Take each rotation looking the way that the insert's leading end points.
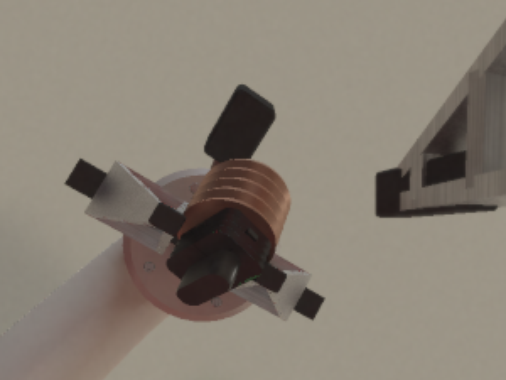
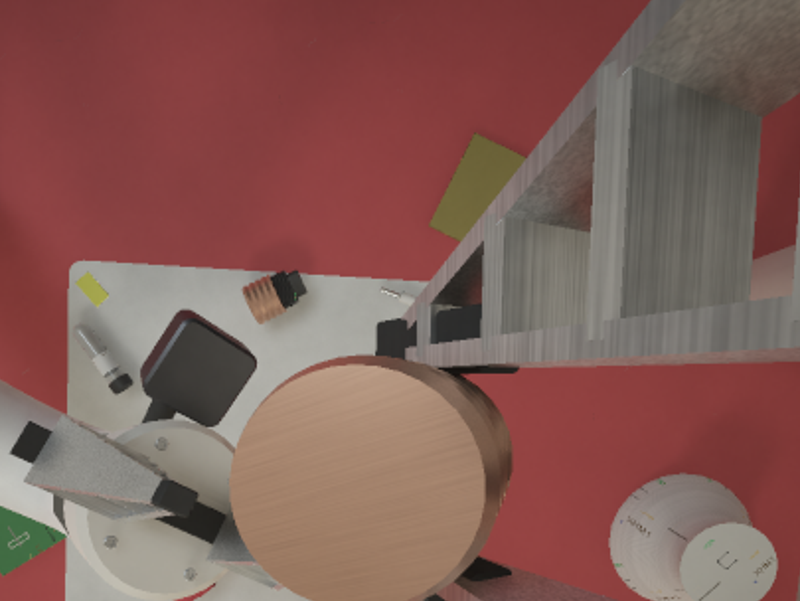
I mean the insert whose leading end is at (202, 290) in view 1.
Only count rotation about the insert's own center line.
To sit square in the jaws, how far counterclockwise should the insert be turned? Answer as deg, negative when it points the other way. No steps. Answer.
-18.7
